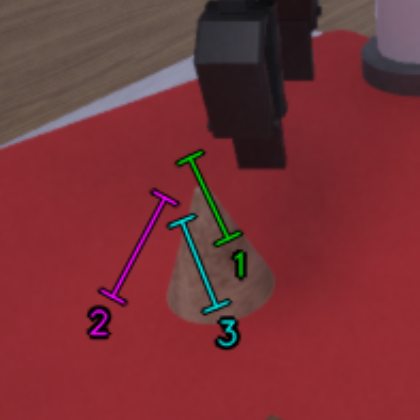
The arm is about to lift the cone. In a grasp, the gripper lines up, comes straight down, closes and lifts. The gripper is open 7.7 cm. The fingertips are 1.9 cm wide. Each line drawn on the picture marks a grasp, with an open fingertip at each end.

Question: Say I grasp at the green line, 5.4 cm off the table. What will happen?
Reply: It's held firmly, and lifts cleanly.
